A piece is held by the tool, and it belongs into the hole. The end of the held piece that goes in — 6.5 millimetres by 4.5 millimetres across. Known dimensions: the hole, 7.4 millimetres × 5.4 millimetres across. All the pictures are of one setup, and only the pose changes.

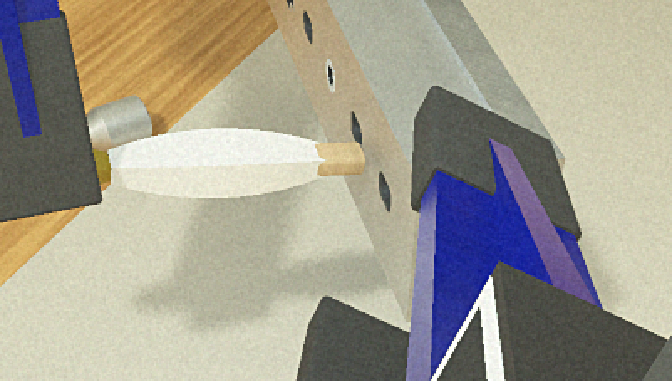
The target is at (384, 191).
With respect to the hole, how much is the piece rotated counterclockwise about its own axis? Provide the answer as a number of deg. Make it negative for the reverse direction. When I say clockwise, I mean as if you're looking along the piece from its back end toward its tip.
-2

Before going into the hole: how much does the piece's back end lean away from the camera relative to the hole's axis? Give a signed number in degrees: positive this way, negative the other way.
-5

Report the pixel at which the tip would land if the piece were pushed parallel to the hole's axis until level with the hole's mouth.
(367, 156)

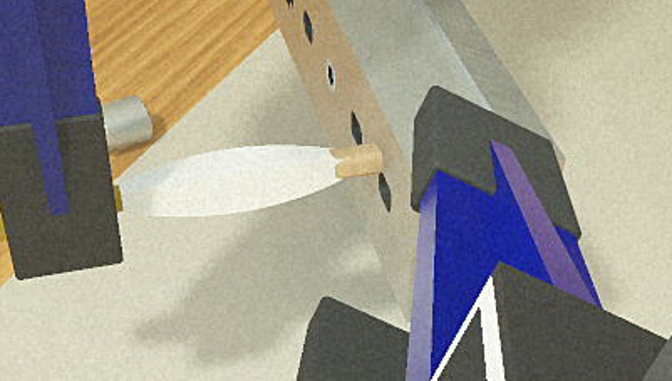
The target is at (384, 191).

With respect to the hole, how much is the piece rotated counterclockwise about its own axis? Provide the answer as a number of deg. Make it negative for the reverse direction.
15

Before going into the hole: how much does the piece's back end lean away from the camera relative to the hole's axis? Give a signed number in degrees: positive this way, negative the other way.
0

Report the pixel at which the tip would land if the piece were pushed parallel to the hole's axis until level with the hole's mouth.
(379, 157)

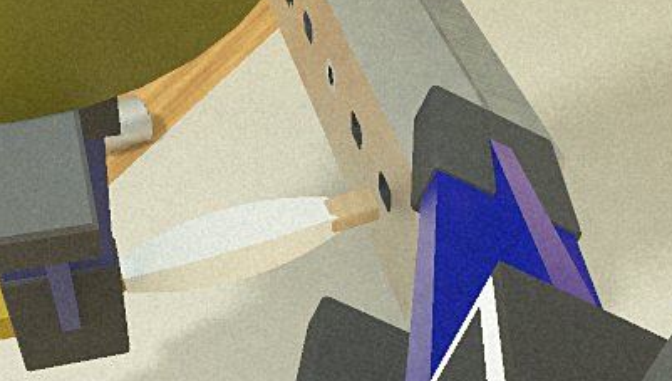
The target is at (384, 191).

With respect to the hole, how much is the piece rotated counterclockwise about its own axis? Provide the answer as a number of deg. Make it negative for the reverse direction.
-1

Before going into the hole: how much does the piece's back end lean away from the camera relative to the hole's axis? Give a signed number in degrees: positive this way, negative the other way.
2

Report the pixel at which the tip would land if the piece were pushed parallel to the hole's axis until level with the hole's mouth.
(385, 201)

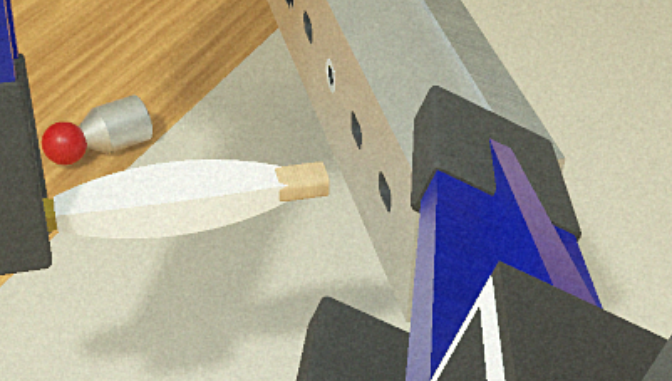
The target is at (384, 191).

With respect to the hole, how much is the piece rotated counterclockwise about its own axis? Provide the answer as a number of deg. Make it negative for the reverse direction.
0

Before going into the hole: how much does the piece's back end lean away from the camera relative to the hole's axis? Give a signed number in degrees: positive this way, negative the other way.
2

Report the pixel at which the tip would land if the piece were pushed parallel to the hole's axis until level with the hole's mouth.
(385, 169)
